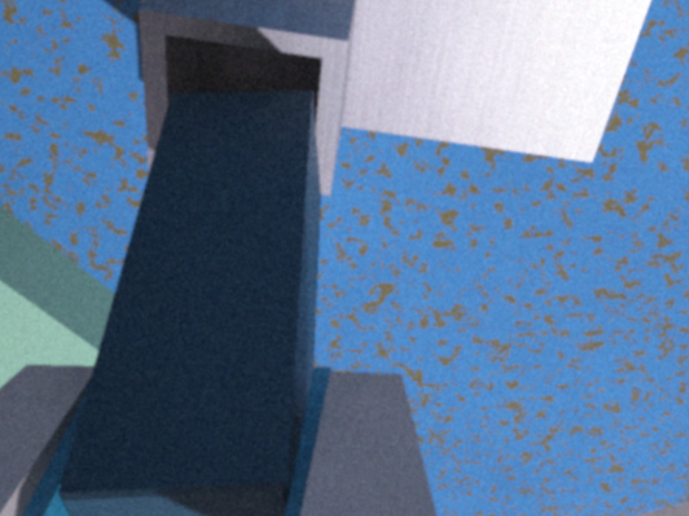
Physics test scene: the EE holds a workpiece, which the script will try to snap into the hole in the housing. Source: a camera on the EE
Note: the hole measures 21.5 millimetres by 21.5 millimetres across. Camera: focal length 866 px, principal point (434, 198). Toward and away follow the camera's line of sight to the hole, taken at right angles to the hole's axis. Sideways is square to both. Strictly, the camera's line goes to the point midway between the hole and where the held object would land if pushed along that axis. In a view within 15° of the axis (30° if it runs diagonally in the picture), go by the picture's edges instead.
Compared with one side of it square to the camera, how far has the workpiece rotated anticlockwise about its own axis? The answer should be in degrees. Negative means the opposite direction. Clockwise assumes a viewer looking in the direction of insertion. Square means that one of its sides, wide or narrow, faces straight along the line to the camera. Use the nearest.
+13

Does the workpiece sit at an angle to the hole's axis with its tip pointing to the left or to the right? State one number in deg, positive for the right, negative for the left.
-5

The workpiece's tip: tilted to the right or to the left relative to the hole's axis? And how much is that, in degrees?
Left, 5°

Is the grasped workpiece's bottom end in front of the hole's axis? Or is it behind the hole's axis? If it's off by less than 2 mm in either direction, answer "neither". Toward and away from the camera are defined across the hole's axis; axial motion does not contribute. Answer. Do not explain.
Behind

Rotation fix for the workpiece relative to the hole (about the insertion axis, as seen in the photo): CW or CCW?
CW

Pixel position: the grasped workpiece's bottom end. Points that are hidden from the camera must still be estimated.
(250, 145)

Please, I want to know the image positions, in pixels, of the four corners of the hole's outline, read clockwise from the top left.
(164, 34), (322, 58), (311, 177), (169, 157)

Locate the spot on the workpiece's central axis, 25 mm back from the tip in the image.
(232, 267)

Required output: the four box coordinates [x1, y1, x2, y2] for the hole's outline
[164, 34, 322, 177]

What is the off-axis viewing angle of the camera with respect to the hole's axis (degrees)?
37°

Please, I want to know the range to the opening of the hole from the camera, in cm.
12.9 cm

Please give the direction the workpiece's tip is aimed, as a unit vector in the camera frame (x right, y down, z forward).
[-0.07, -0.65, 0.75]

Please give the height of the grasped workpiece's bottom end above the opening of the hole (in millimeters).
2.3 mm

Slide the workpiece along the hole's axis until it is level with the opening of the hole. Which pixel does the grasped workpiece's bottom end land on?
(253, 136)

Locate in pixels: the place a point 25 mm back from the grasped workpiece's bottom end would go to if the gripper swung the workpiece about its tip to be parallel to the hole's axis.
(215, 266)
